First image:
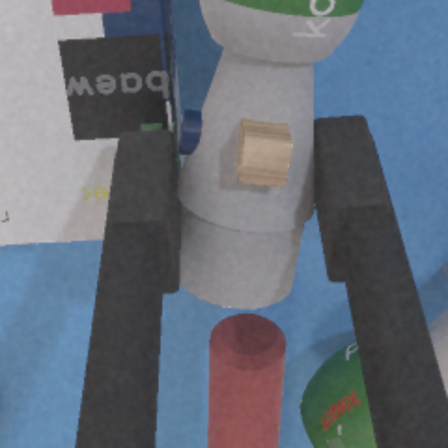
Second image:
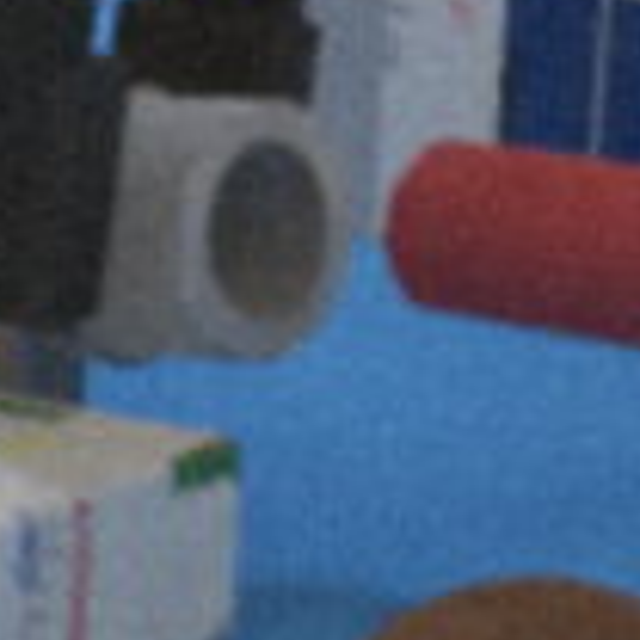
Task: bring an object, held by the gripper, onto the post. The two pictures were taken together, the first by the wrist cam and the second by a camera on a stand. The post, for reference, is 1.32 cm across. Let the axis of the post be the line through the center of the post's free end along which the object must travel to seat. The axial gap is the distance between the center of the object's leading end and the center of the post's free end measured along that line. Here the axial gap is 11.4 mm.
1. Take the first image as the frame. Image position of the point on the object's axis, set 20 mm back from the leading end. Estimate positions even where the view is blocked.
x=250, y=165
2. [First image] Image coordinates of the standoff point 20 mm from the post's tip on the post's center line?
x=252, y=240
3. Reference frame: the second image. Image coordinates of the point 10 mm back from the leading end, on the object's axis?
x=173, y=228
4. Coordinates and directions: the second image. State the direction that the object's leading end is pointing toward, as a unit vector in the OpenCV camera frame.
[0.72, 0.04, -0.70]
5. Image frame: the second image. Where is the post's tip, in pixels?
x=417, y=221
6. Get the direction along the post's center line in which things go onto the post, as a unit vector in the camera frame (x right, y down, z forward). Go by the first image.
[-0.02, 0.89, 0.46]
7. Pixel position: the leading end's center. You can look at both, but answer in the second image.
x=269, y=232
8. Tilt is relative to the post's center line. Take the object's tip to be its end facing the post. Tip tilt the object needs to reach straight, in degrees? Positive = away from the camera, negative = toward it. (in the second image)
+8°
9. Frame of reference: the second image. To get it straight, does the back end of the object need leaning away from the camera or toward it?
Toward the camera
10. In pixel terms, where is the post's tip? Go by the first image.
x=248, y=333
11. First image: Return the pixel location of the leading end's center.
x=232, y=272
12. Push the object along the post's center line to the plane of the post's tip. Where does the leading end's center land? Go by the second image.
x=394, y=254
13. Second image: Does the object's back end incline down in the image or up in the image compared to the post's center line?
Down
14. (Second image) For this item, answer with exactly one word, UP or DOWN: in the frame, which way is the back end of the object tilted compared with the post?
DOWN
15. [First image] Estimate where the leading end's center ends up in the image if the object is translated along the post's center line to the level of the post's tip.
x=230, y=324
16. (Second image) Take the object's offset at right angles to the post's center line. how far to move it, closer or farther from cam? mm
farther, 2 mm
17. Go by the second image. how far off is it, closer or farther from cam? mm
closer, 2 mm
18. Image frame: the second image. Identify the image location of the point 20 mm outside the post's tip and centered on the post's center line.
x=201, y=184
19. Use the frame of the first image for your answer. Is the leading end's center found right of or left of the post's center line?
Left
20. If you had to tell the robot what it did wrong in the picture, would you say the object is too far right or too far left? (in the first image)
I'd say it's too far left.
